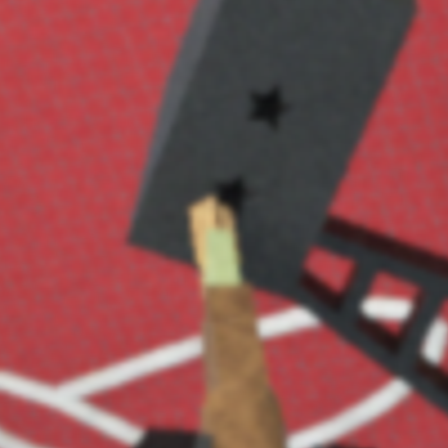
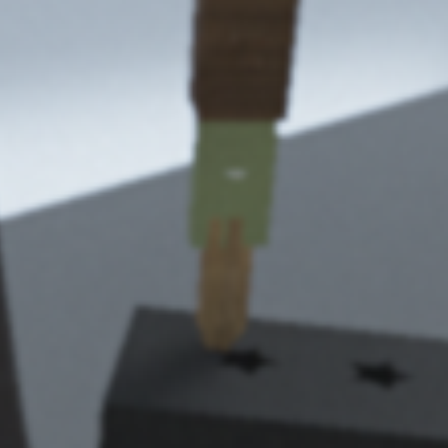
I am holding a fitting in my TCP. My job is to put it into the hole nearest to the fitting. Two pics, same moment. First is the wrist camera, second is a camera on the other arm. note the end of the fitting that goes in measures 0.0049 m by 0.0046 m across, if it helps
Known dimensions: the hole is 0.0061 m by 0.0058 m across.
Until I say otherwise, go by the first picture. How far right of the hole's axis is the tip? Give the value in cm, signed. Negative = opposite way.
-0.28

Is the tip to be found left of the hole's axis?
yes

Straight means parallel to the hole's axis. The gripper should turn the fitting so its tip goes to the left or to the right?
So the tip goes to the right.

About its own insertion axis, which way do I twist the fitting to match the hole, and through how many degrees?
Clockwise, through 16 degrees.

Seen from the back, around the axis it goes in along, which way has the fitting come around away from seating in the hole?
Counterclockwise

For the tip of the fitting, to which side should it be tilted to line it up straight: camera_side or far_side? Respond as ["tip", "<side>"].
["tip", "far_side"]

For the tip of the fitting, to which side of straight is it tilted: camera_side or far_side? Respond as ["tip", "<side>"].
["tip", "camera_side"]

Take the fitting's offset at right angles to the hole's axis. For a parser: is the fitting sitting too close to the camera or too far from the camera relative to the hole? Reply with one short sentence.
It is too far from the camera.
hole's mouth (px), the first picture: (233,196)
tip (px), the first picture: (208,208)
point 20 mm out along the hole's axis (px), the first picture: (223,272)
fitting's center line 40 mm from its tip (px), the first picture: (238,399)
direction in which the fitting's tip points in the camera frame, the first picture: [-0.13, -0.45, 0.88]
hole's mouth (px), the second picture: (243,359)
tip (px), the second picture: (218,343)
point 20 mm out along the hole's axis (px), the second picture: (264,155)
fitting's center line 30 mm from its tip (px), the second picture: (242,47)
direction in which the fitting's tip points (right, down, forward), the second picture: [-0.10, 0.86, 0.51]
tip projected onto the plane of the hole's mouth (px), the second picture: (218,346)
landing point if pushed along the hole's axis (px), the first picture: (209,207)

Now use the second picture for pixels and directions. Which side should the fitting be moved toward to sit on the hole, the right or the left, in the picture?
right

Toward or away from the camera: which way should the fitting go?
Toward the camera

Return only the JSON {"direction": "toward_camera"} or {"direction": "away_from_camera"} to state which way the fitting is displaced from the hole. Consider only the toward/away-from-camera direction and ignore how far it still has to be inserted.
{"direction": "away_from_camera"}
